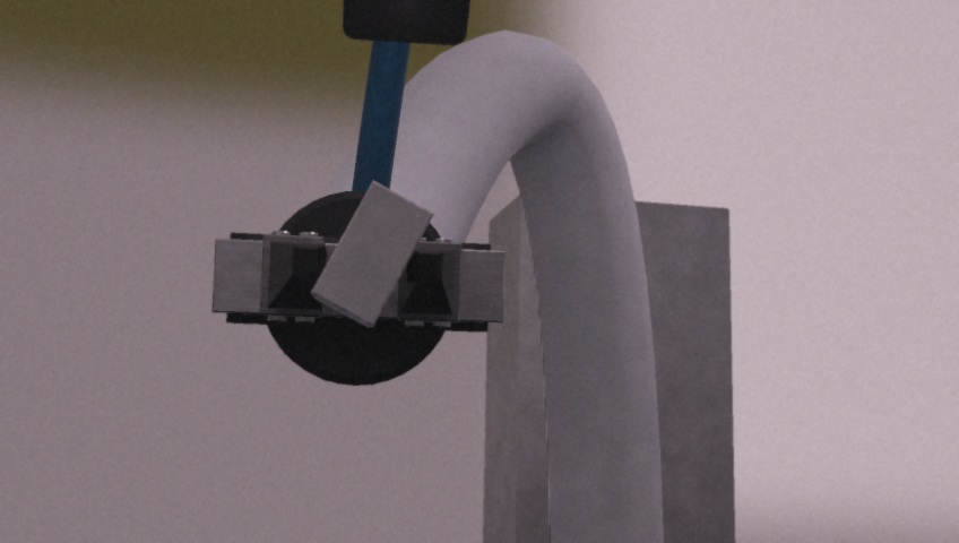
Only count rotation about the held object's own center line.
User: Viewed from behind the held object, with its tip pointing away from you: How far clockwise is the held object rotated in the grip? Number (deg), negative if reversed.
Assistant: -26
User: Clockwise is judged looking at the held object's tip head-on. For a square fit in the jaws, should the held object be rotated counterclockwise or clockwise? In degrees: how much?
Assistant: counterclockwise, 26 deg
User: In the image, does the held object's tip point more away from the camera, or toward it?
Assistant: toward
